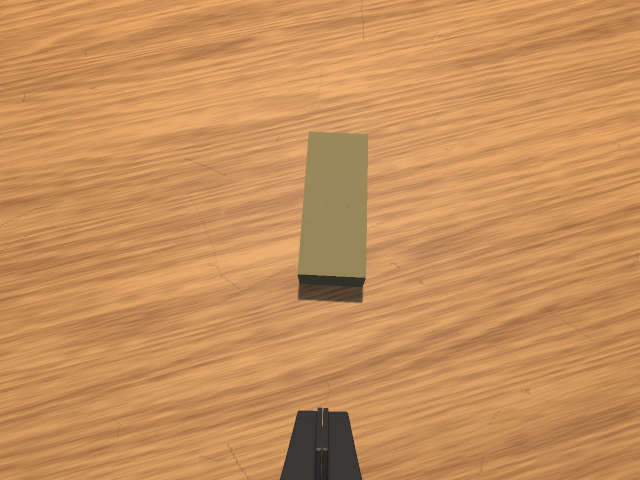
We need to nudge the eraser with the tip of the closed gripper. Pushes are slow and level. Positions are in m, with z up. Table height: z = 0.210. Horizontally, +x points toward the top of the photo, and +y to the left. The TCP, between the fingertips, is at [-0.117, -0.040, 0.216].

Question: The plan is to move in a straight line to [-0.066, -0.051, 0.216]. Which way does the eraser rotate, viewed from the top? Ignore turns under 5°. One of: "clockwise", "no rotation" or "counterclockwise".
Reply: counterclockwise

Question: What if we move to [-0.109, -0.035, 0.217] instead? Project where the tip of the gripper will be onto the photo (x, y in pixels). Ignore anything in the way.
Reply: [304, 393]

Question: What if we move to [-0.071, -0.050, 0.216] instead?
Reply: [352, 265]
